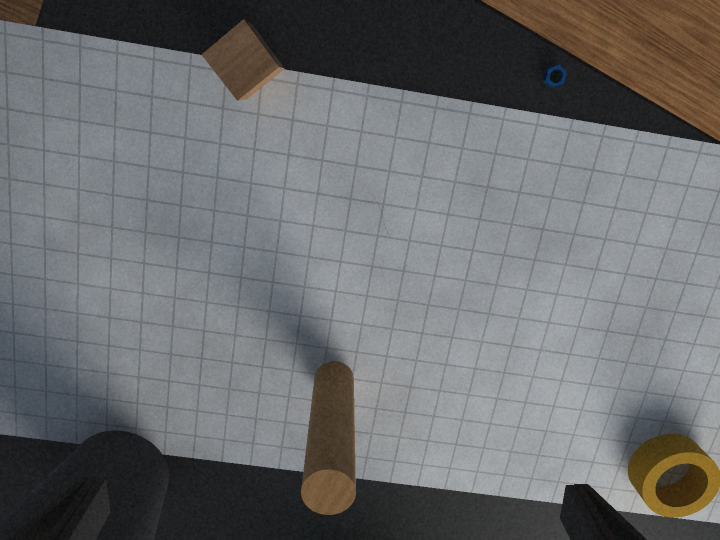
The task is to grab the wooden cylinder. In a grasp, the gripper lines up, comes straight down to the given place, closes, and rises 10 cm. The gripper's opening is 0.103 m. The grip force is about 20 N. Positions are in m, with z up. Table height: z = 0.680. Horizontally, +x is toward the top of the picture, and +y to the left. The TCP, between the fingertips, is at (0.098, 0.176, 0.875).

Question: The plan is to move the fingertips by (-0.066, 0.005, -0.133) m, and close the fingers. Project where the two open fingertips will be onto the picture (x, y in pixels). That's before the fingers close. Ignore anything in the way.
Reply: (227, 417) and (438, 421)

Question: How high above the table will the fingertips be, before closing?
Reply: 0.062 m

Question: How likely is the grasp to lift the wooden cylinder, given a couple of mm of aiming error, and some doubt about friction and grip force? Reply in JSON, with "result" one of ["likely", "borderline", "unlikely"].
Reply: {"result": "unlikely"}
